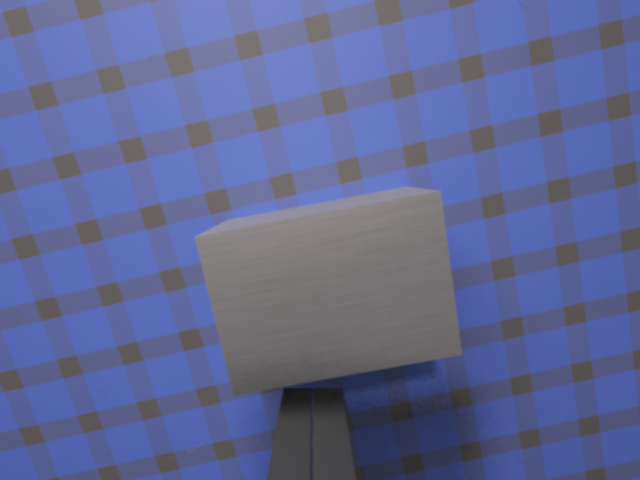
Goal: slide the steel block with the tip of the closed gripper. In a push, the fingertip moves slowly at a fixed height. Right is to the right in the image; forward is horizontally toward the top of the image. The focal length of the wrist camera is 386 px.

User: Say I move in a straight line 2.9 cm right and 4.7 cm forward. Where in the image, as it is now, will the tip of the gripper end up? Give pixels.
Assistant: (412, 264)

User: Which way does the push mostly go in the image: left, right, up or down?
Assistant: up

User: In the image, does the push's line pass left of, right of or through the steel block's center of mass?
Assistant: Right of it

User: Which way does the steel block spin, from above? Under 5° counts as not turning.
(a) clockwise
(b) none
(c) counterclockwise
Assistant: c
